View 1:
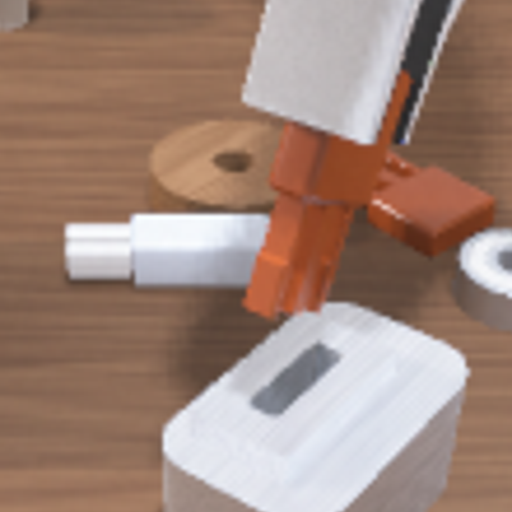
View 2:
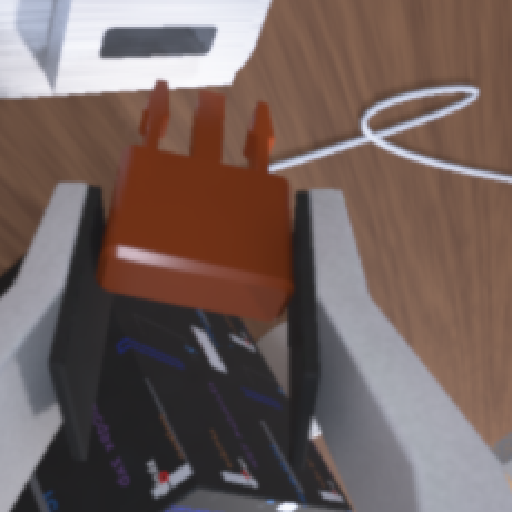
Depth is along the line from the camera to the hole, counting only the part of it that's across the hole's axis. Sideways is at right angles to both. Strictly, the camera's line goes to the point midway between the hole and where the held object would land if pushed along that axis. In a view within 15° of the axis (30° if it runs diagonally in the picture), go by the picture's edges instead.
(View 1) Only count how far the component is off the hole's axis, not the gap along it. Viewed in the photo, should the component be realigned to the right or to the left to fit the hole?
Right
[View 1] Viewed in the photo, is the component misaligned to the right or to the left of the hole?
Left
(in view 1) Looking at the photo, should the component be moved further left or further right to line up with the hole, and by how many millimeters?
Further right, 3 mm
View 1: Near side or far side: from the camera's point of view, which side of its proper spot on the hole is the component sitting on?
Near side
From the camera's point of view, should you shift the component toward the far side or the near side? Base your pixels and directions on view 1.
The far side
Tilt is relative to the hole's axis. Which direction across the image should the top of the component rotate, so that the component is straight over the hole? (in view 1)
Left
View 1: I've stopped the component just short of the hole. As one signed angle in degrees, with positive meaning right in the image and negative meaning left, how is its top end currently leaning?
14°
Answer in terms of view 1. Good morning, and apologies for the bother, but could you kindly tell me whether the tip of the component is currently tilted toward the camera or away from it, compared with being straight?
Toward
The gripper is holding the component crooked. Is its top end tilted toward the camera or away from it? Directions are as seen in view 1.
away
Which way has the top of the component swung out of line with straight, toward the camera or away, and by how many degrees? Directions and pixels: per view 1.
Away from the camera, 25°
